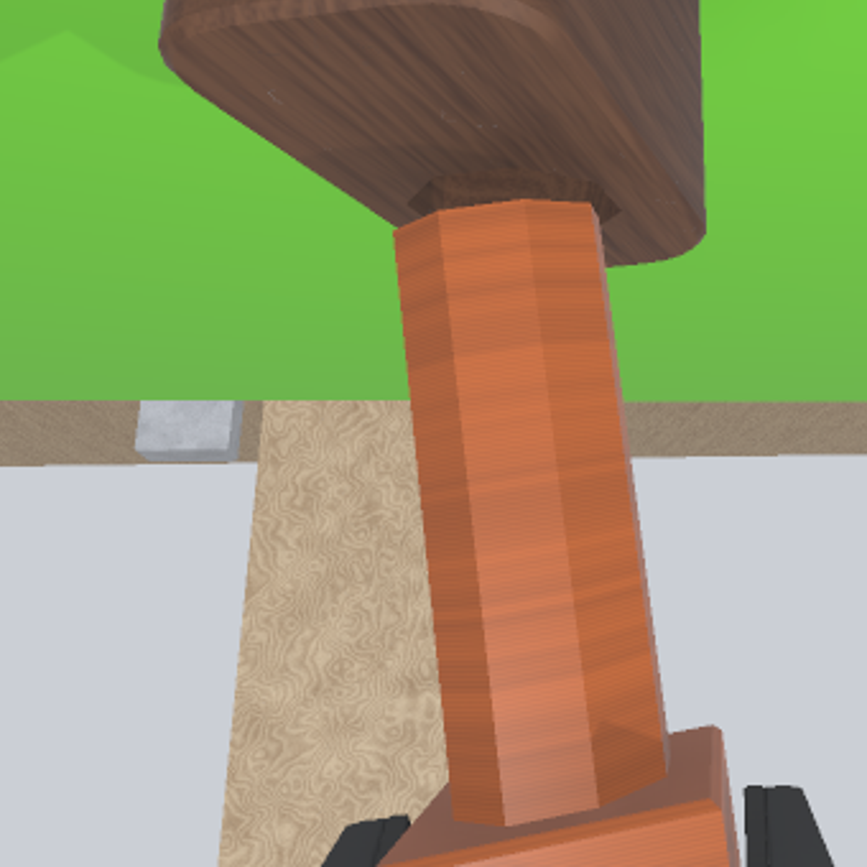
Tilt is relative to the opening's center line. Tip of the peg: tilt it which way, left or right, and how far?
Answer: 8° to the right
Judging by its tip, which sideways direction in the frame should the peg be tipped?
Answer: Right
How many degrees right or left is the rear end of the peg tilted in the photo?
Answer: 8° right.
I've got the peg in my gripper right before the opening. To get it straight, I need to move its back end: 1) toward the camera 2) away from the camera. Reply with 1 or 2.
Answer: 1
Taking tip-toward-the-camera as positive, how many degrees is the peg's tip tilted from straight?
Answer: 8 degrees
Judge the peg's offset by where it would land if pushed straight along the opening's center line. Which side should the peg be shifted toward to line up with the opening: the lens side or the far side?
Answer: the far side
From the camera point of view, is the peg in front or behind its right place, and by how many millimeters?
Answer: In front, 14.6 mm
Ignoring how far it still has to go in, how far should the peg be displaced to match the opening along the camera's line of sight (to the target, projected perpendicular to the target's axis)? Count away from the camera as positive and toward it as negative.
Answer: +14.6 mm
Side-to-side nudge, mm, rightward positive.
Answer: 1.8 mm
